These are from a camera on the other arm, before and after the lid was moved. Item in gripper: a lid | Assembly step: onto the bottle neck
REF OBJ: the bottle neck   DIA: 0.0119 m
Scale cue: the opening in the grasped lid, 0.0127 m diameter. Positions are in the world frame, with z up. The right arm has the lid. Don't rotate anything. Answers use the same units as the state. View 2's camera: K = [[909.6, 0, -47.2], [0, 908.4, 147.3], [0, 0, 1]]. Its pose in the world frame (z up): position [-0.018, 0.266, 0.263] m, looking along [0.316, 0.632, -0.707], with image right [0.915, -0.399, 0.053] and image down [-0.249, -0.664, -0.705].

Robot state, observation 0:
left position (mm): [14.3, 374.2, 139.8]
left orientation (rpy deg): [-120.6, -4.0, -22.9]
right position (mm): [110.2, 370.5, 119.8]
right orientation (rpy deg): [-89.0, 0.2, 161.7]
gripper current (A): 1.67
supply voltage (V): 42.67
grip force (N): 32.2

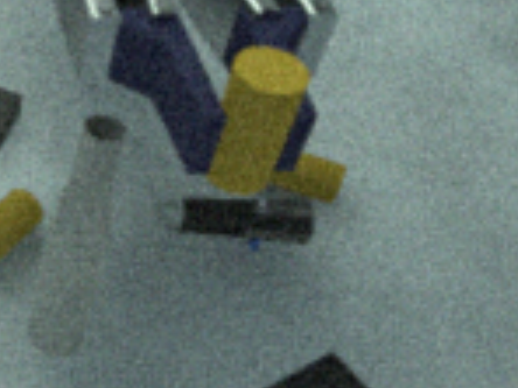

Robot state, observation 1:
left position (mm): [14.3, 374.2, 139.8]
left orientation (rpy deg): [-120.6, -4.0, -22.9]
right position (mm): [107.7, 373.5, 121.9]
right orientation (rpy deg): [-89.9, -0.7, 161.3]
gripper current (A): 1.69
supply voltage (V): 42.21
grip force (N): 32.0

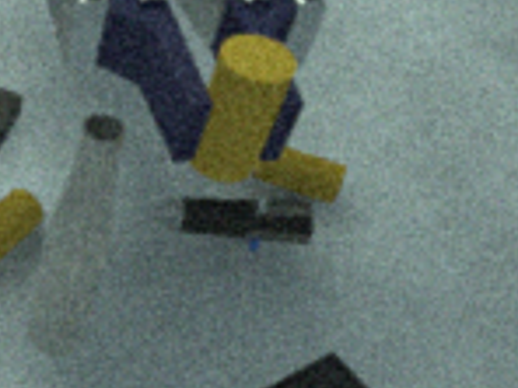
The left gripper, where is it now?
[14.3, 374.2, 139.8]
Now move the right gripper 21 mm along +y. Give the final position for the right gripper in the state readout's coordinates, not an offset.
[107.7, 394.5, 121.9]
